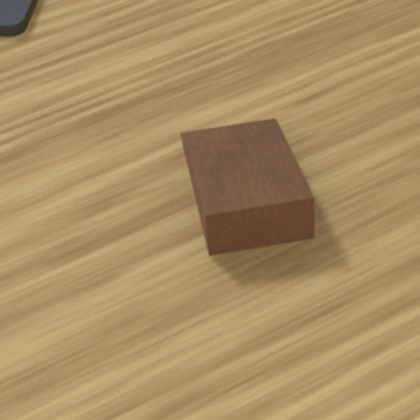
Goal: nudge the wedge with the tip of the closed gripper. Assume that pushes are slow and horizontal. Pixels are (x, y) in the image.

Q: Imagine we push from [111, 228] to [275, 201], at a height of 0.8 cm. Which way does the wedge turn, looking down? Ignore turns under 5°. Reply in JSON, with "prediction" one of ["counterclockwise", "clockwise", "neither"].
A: {"prediction": "counterclockwise"}
